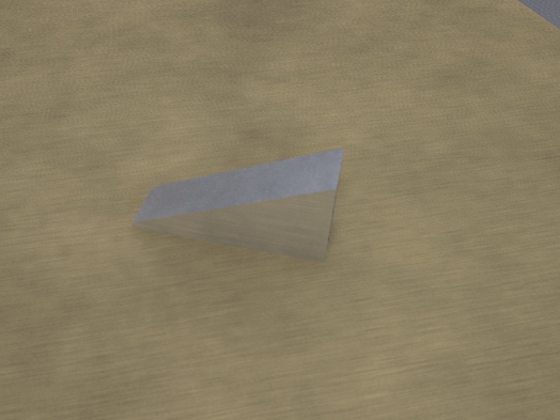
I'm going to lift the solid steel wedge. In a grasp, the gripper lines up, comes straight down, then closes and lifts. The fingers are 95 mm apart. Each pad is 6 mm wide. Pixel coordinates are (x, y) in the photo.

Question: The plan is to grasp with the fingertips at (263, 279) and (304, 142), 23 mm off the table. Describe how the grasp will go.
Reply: It's held firmly, and lifts cleanly.
